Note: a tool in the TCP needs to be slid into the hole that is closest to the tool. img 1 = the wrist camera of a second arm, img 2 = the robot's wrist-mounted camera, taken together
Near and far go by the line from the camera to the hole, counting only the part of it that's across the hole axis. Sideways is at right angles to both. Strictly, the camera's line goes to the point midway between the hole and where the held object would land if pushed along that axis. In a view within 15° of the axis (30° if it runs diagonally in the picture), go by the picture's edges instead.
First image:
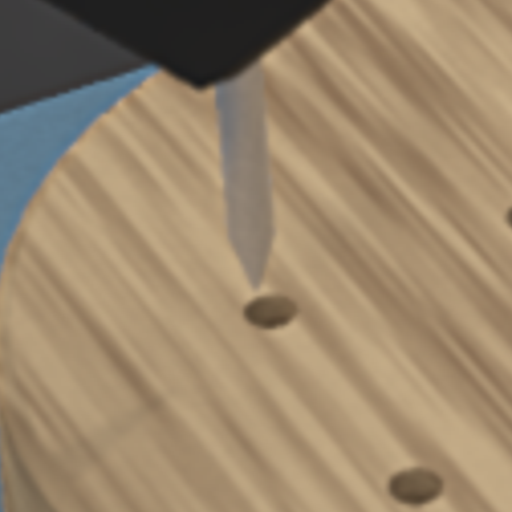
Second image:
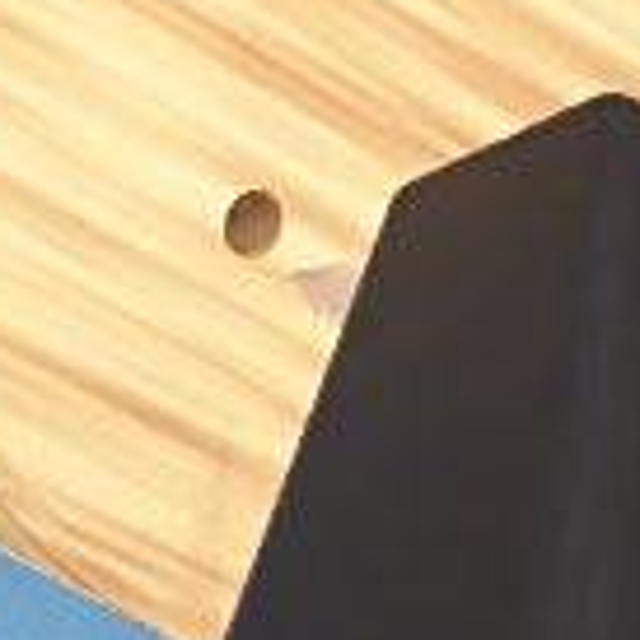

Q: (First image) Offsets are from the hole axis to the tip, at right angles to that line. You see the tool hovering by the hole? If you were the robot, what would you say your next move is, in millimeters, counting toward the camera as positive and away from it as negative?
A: -1.9 mm

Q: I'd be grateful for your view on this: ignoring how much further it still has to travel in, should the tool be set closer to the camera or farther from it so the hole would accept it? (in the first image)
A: farther

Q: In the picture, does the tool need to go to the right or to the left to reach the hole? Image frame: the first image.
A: It needs to go to the right.

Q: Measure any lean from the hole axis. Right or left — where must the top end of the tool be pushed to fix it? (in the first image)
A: It must be pushed to the right.

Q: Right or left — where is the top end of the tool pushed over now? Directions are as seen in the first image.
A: It is pushed over to the left.

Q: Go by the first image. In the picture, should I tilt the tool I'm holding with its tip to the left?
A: Yes
